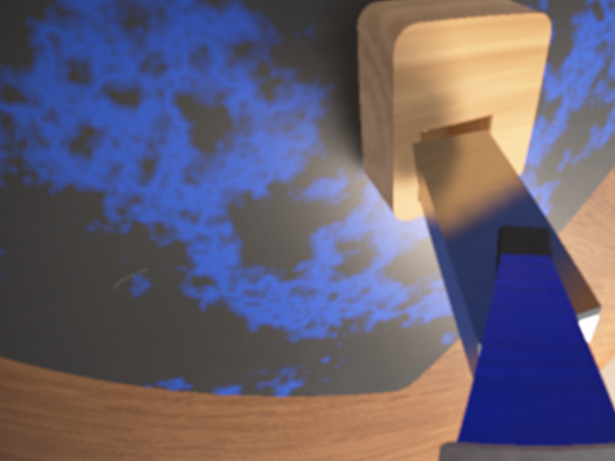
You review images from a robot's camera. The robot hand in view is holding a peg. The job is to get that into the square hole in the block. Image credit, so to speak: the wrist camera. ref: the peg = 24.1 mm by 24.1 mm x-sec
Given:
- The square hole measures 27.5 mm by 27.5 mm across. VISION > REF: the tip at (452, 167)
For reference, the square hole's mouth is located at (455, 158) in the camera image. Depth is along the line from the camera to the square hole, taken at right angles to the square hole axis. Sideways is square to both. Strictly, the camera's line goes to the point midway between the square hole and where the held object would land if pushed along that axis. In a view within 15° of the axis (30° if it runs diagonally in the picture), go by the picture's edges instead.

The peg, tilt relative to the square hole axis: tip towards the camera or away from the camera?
Away

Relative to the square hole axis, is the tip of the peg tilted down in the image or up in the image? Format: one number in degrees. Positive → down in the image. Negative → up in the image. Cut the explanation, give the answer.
-12

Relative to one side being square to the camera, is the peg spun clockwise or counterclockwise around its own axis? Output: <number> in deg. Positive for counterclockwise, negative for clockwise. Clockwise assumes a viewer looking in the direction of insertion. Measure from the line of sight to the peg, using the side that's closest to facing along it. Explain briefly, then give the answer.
Across its tip, its midline runs from (419, 173) to (484, 161)
Square to the camera, that would run from (421, 180) to (483, 153)
So it's rolled about 17° clockwise
=> -17

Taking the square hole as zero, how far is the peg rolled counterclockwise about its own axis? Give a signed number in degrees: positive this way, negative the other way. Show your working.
Across its tip, its midline runs from (419, 173) to (484, 161)
Matched to the square hole, that would run from (418, 170) to (484, 164)
So it's rolled about 6° counterclockwise
=> +6

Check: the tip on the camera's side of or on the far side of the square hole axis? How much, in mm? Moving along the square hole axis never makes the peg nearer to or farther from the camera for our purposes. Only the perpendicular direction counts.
Camera's side, 5.5 mm

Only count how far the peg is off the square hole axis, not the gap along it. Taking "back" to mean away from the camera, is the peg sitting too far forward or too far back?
too far forward

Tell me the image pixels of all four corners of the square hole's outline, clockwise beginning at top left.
(421, 133), (491, 115), (482, 178), (419, 200)

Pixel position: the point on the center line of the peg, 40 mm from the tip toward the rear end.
(490, 252)

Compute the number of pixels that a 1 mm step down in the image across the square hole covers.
2.9

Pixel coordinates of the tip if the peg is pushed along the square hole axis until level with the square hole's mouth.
(441, 156)

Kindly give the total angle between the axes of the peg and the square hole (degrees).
20°
